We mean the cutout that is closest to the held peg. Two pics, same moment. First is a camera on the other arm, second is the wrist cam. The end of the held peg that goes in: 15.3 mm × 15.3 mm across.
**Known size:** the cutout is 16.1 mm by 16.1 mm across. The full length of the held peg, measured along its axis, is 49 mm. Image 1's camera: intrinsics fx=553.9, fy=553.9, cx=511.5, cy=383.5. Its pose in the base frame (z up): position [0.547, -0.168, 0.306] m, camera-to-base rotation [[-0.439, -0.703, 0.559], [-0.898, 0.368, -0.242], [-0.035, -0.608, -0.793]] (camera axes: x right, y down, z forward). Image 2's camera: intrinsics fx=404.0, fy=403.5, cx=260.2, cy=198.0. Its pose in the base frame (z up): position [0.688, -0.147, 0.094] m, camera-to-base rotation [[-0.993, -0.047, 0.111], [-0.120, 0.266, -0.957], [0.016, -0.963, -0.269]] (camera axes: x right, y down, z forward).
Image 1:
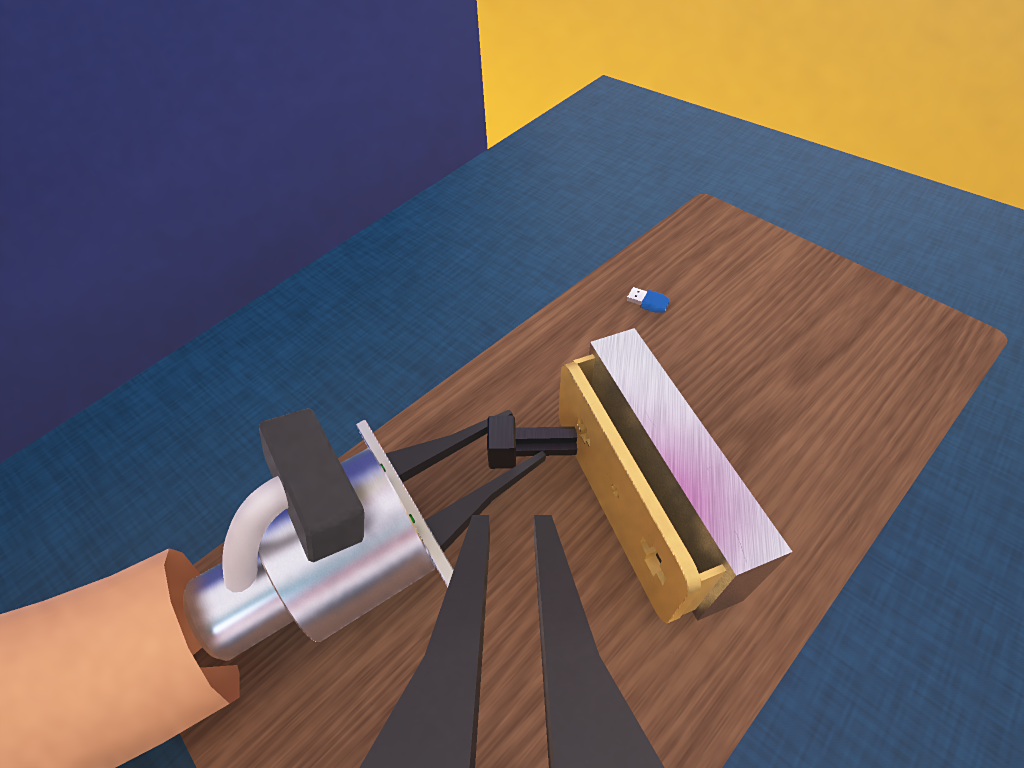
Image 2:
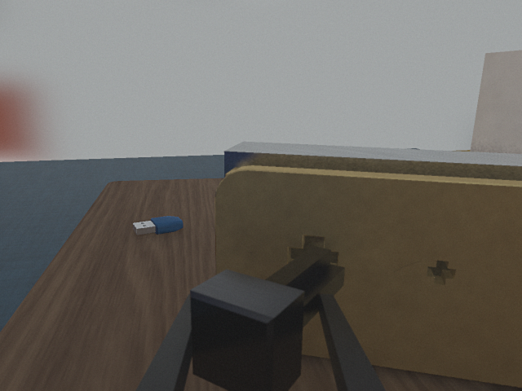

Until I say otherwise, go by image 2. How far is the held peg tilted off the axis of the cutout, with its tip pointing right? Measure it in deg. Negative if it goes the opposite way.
+19

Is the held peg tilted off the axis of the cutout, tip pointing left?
No

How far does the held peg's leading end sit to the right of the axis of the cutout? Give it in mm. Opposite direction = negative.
+3.3
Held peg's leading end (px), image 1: [575, 440]
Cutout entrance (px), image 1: [583, 431]
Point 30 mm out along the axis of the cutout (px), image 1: [534, 448]
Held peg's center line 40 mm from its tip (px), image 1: [504, 442]
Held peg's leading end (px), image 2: [320, 270]
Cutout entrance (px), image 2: [312, 259]
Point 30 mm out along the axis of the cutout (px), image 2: [301, 306]
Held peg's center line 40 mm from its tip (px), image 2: [250, 330]
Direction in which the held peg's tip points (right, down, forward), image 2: [0.53, -0.20, 0.83]
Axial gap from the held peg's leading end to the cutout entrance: 6.2 mm
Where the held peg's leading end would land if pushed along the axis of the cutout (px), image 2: [322, 262]
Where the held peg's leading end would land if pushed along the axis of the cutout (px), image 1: [585, 437]

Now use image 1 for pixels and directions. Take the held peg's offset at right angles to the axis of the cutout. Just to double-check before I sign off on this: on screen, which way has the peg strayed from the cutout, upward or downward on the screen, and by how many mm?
Downward, 3.2 mm

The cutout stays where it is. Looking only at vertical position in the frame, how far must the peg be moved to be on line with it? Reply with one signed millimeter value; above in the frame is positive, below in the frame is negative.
+3.2 mm
